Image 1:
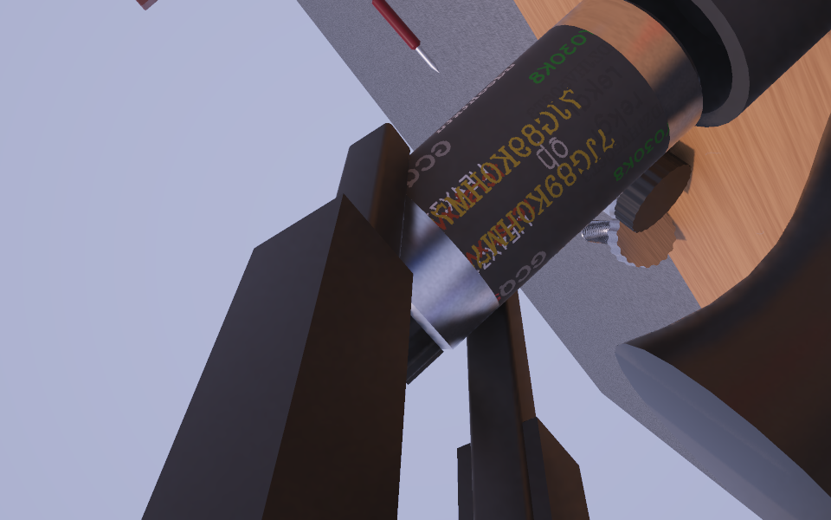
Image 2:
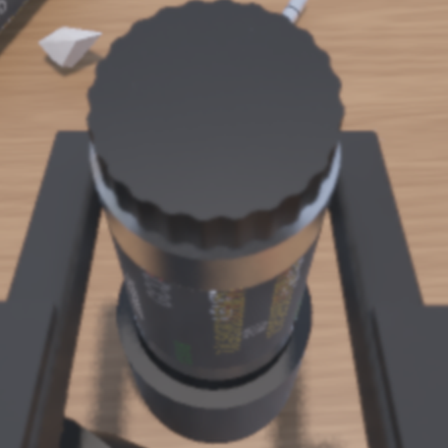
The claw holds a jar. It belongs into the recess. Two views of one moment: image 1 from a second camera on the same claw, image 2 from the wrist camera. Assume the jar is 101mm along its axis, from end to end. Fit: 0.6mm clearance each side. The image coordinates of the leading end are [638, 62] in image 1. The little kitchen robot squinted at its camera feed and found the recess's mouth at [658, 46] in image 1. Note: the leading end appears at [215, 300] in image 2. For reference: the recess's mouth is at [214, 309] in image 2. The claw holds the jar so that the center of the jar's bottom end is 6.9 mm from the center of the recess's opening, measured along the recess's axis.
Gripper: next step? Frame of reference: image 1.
It's lined up and straight, so push it straight in.
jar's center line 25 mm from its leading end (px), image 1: [570, 125]
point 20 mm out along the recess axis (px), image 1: [604, 96]
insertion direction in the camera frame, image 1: [0.74, -0.67, 0.06]
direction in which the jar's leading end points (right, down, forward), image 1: [0.74, -0.67, 0.06]
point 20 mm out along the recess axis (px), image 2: [213, 285]
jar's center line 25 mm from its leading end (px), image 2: [215, 267]
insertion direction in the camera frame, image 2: [0.04, 0.42, 0.91]
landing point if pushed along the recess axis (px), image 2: [215, 308]
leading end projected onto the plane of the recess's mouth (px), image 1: [657, 45]

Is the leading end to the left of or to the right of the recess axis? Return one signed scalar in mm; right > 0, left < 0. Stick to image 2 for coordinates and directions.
0
